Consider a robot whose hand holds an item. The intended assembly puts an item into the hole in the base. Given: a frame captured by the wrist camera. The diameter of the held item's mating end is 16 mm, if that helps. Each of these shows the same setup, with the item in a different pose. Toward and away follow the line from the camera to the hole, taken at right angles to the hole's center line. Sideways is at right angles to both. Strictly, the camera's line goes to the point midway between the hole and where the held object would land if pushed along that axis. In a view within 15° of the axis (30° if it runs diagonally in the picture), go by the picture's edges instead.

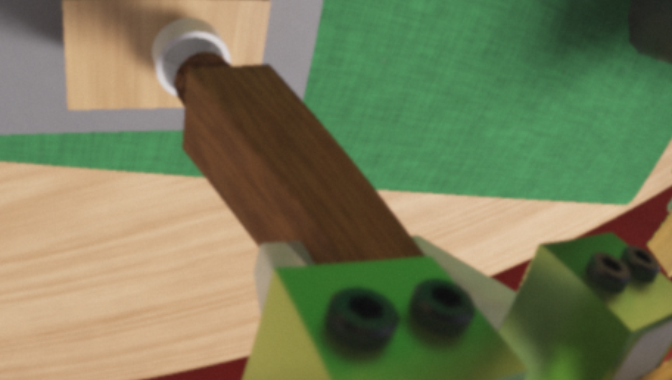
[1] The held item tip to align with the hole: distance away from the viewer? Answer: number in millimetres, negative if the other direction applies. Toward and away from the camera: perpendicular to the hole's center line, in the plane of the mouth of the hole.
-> 2

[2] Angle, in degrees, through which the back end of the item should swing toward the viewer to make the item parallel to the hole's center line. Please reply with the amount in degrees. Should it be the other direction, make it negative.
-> -2

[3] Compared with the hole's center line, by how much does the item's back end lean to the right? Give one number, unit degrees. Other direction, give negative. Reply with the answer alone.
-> 10

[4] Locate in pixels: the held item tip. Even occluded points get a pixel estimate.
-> (202, 79)

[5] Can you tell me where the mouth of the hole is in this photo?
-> (193, 66)

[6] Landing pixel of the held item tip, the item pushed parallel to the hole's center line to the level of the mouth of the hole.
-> (194, 60)

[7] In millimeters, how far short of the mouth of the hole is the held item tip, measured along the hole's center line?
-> 10 mm

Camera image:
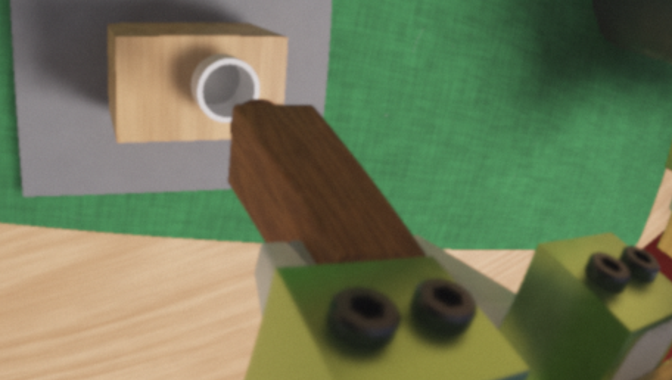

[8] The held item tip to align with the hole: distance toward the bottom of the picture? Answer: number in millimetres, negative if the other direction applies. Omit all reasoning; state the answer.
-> -3

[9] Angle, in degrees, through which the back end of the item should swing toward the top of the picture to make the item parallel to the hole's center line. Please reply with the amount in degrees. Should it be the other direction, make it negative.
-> 0

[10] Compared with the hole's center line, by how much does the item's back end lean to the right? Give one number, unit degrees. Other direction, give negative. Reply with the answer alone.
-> -6

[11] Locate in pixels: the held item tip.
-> (257, 125)

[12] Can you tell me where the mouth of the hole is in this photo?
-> (229, 91)

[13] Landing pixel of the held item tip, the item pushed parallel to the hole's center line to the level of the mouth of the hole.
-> (229, 100)

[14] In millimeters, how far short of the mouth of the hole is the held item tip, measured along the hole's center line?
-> 27 mm

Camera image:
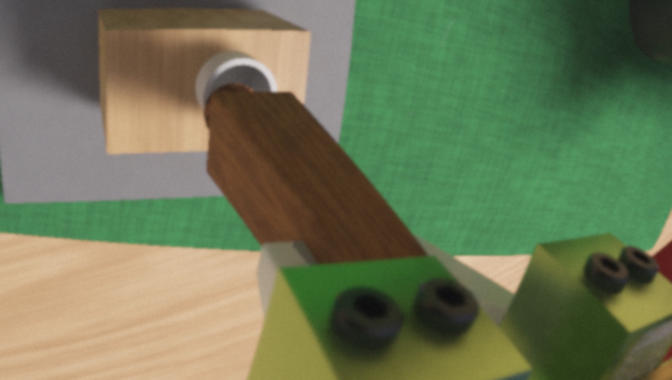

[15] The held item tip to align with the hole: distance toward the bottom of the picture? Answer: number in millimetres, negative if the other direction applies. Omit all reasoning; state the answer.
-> -4

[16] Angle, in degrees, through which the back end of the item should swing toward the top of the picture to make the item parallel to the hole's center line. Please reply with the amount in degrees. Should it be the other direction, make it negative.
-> 0

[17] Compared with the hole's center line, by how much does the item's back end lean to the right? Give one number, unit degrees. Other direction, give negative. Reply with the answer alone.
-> 0

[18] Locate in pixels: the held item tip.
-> (231, 110)

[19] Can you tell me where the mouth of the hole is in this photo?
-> (240, 96)

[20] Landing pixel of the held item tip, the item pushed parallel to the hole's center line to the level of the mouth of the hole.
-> (230, 110)

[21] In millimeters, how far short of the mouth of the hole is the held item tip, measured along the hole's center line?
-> 0 mm

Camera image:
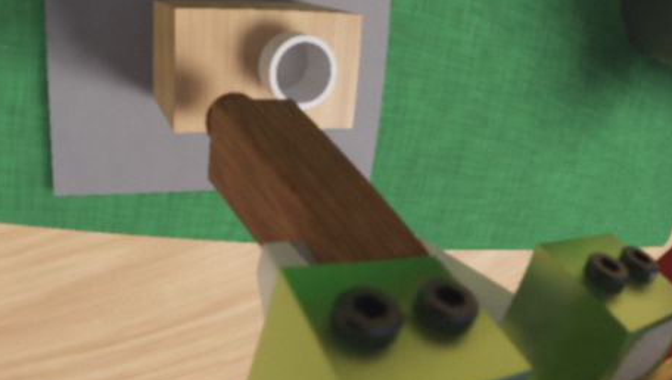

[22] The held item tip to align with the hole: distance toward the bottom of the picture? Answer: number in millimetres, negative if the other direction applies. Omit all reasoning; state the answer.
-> -13

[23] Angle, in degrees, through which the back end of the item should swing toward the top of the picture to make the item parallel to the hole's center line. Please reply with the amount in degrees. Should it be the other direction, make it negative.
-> 1

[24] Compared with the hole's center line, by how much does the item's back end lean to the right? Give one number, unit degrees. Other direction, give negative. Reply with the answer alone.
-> 0

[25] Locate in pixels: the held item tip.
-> (232, 119)

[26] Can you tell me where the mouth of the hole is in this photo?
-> (304, 72)

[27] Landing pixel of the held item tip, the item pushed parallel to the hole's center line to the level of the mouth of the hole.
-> (229, 116)

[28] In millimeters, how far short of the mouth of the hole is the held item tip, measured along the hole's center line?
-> 3 mm

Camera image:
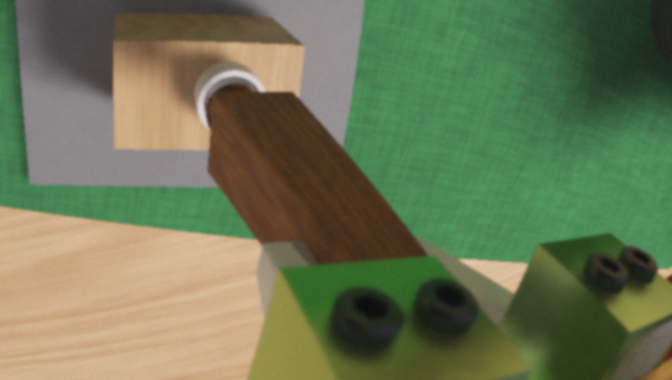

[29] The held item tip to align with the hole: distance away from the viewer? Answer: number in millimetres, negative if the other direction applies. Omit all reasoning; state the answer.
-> 4

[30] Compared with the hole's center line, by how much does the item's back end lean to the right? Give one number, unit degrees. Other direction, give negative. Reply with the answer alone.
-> 7

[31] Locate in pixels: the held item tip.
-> (232, 110)

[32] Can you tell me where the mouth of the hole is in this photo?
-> (233, 104)

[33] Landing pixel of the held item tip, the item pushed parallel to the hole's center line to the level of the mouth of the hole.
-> (224, 93)

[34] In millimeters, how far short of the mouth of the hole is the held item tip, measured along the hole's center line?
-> 13 mm

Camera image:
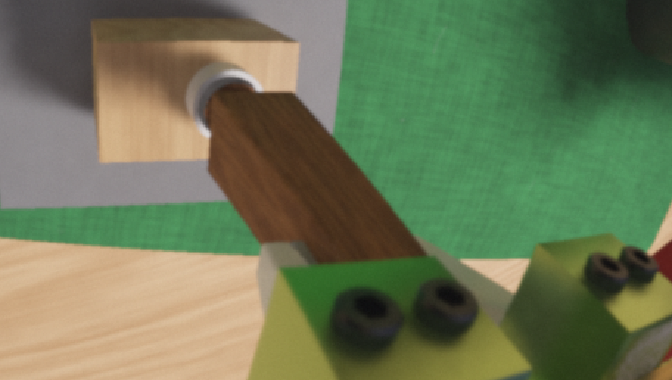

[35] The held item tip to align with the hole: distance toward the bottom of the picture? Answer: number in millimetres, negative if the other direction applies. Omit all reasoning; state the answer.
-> 0

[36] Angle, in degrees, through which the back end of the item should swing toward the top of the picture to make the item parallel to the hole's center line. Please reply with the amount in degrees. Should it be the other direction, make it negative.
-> 0

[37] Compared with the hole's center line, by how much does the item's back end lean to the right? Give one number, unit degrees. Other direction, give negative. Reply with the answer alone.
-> 0

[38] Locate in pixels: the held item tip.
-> (232, 110)

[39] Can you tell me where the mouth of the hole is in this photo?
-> (229, 107)

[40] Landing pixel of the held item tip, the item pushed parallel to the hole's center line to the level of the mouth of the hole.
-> (229, 107)

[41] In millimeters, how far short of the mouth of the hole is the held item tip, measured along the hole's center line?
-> 3 mm

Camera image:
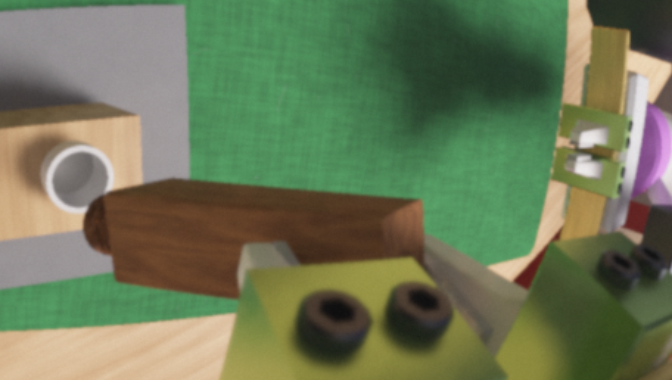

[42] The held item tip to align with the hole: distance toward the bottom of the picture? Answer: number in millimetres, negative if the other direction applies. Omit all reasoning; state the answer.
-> -5

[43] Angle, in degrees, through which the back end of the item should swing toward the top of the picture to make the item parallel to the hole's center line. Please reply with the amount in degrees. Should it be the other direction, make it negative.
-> -13

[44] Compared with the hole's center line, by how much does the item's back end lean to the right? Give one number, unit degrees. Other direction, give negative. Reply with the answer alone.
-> 15

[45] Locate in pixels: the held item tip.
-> (108, 223)

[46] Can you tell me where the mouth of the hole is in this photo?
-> (80, 180)

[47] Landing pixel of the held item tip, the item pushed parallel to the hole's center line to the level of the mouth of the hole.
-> (80, 195)

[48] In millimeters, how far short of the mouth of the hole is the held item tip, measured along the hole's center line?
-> 27 mm

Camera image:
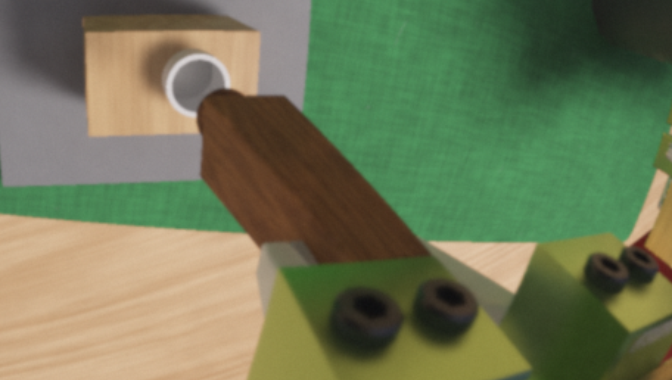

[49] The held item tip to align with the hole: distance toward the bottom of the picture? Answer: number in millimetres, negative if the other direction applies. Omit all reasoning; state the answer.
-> 0

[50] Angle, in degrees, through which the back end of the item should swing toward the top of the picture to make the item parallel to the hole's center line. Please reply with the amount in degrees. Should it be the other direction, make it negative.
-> 0

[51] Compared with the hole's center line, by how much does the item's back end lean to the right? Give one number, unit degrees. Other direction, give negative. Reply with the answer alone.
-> 2

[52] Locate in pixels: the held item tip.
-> (223, 115)

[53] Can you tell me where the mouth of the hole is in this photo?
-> (198, 86)

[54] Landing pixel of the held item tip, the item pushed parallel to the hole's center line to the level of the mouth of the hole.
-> (198, 86)

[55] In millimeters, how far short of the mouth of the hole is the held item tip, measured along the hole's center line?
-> 29 mm
